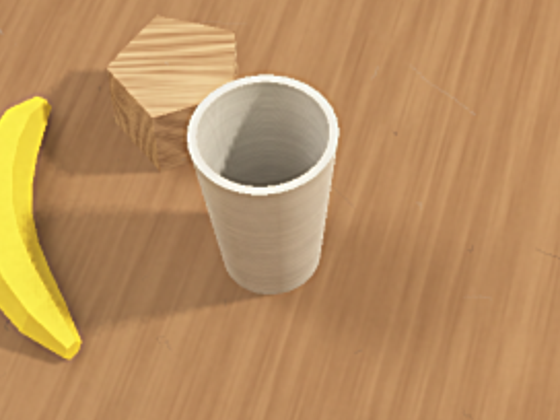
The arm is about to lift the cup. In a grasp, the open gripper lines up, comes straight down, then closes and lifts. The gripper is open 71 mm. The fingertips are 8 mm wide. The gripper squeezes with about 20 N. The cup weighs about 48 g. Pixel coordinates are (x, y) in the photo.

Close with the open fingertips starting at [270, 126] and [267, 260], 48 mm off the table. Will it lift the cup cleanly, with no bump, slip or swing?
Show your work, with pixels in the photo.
Way in: clear.
The fingers overlap it by 40 mm from their tips.
Width at the pads: 59 mm
Once gripped, the pads press on it head-on.
Weight: about 48 g
Center of mass: [267, 197], 1 mm horizontally from the middle of where it's gripped
The pads can hold that.
Answer: Yes
